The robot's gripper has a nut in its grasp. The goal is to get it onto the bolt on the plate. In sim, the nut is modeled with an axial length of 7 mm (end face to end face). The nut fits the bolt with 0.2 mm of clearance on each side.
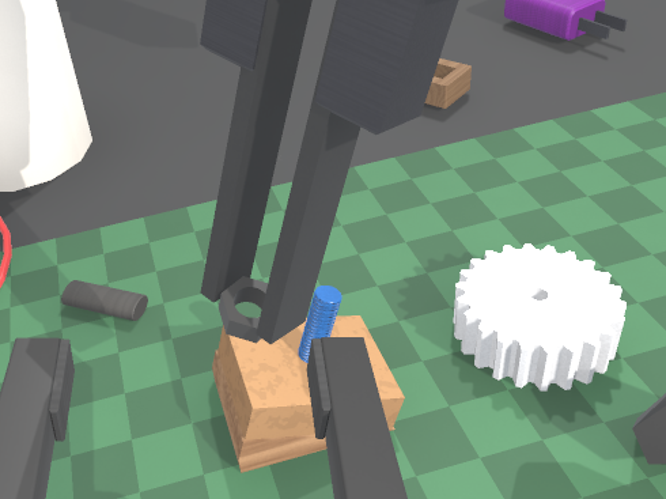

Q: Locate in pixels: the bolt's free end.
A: [328, 293]

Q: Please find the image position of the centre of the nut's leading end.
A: [247, 316]

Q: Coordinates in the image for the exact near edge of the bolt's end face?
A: [327, 301]

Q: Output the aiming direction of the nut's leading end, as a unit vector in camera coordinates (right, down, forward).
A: [-0.12, 0.60, 0.79]

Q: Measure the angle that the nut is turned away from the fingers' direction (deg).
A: 19.0°

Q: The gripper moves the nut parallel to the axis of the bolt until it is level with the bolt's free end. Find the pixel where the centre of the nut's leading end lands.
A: [240, 351]

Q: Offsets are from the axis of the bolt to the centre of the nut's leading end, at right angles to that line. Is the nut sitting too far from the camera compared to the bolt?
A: No

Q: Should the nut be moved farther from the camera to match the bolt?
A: Yes

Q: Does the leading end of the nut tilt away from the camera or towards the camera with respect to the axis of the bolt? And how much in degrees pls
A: Away, 18.3°

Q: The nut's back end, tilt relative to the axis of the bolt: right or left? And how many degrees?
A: Right, 2.8°

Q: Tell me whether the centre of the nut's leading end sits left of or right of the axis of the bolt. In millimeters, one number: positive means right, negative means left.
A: -18.7

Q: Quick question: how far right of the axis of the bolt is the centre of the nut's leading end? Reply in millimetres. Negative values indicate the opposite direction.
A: -18.7
